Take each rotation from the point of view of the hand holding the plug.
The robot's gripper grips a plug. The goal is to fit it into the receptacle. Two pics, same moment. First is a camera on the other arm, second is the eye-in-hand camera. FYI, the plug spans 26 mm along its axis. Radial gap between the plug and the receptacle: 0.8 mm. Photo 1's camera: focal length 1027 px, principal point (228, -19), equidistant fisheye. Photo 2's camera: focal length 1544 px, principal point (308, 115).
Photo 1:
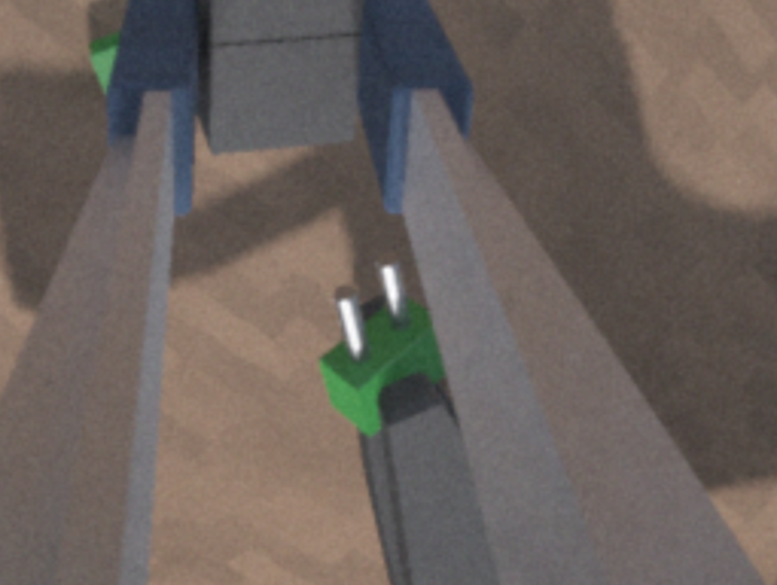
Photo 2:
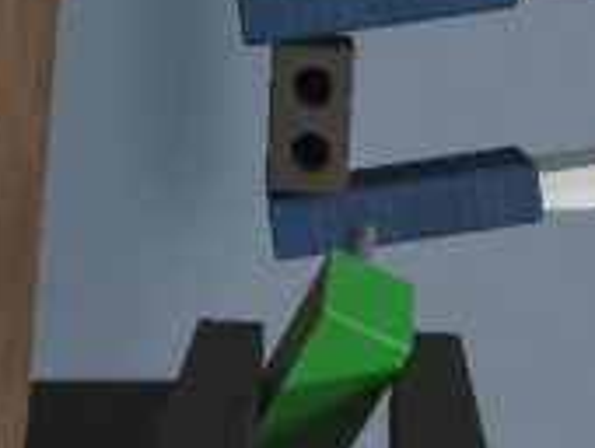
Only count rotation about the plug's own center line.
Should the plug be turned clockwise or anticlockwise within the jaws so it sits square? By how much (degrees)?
23° anticlockwise
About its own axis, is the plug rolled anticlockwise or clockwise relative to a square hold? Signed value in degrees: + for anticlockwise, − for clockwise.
-23
